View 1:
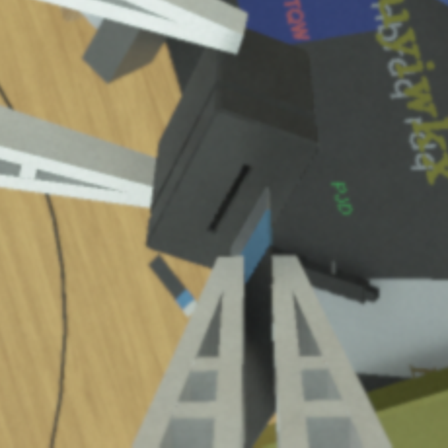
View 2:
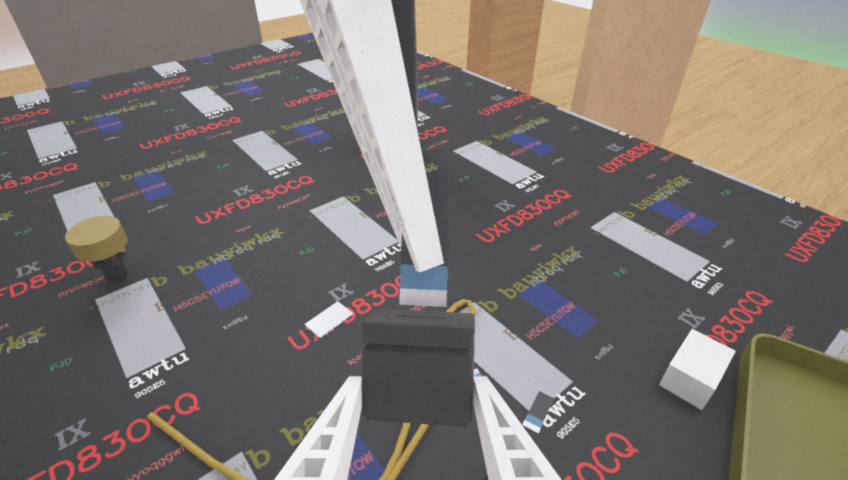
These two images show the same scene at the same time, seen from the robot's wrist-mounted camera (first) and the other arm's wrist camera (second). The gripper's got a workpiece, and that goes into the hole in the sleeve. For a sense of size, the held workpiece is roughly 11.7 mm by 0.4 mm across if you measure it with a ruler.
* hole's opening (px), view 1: [229, 199]
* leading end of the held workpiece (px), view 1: [249, 218]
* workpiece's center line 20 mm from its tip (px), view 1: [252, 345]
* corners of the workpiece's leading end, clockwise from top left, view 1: [265, 187], [268, 188], [233, 248], [230, 247]
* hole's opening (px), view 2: [420, 317]
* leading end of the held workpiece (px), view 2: [422, 305]
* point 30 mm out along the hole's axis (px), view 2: [422, 193]
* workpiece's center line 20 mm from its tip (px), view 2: [425, 224]
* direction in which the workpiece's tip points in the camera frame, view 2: [-0.03, 1.00, 0.04]
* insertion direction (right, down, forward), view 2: [-0.02, 1.00, 0.06]
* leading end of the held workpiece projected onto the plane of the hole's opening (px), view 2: [422, 314]
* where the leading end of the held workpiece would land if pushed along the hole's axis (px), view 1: [249, 206]

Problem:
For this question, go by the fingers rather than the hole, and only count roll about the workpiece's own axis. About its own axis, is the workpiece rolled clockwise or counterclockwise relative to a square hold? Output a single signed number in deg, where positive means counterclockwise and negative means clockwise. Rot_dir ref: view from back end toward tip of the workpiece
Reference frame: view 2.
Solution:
-24

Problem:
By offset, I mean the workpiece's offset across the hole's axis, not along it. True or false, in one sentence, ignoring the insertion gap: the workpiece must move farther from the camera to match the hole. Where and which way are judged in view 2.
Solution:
False, it must not move farther from the camera.

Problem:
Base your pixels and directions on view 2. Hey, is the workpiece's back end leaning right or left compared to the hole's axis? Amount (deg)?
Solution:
1° right

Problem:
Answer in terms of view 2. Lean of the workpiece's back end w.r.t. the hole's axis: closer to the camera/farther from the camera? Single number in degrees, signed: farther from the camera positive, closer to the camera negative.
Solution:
1

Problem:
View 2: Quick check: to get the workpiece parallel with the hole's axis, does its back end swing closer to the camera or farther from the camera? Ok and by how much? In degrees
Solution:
1° closer

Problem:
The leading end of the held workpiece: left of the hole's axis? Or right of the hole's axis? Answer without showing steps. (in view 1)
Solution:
right

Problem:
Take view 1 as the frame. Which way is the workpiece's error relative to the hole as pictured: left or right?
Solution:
Right
